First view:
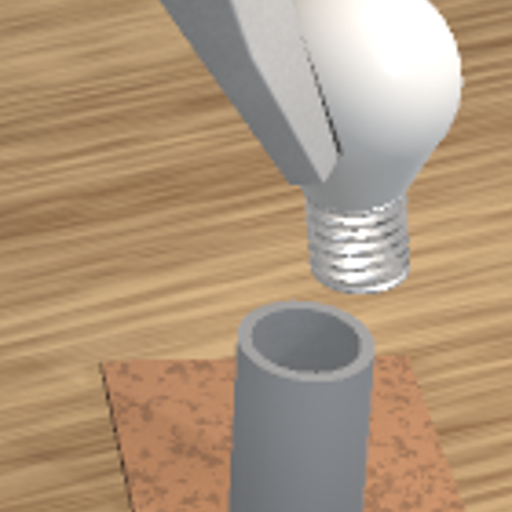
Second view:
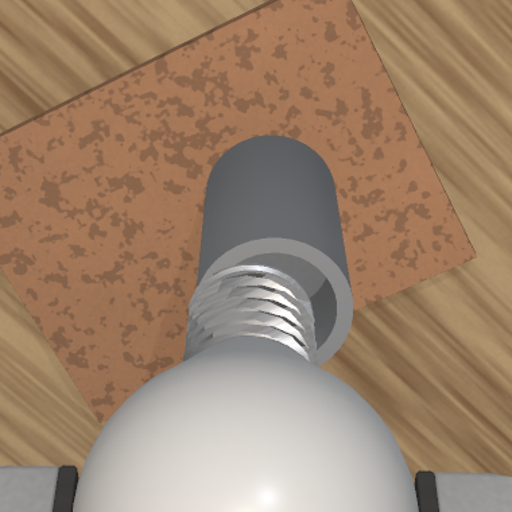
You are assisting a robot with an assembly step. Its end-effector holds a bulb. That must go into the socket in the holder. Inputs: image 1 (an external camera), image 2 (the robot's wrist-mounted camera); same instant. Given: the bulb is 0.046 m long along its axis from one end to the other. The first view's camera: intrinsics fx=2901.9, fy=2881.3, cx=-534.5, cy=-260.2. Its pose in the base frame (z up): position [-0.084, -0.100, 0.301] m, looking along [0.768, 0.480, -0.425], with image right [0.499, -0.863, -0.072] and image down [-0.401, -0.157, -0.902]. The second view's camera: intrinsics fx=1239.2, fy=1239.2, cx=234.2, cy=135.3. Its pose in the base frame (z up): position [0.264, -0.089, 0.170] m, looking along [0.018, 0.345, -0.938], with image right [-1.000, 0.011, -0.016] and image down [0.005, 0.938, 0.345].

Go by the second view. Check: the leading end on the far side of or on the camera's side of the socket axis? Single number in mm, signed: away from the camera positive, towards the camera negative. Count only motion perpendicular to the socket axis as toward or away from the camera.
-6.3

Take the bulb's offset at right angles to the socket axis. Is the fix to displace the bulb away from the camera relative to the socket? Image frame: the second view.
Yes

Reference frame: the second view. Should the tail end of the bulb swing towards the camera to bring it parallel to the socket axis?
Yes

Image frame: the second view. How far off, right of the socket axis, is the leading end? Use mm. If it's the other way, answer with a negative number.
-2.6

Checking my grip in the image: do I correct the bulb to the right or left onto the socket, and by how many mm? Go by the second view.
Right, 2.6 mm

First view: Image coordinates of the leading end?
(360, 269)

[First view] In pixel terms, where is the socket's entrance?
(305, 340)

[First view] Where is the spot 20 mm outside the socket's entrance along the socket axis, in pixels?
(313, 225)

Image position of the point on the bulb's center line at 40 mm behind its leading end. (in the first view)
(343, 21)

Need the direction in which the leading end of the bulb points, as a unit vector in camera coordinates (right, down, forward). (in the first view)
[0.16, 0.92, 0.36]

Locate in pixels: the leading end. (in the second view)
(251, 313)

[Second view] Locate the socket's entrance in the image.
(273, 310)

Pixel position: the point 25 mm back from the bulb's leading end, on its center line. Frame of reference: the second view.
(247, 472)

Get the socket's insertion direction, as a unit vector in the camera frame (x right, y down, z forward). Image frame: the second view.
[0.02, -0.35, 0.94]

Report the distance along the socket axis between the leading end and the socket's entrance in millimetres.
12.5 mm

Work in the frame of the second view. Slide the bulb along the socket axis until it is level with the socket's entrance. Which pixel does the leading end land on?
(251, 262)

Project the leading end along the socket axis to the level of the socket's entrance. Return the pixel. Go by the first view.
(354, 341)

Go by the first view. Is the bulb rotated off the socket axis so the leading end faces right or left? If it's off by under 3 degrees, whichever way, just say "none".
Right

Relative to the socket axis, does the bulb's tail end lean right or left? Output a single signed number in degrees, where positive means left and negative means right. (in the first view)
6
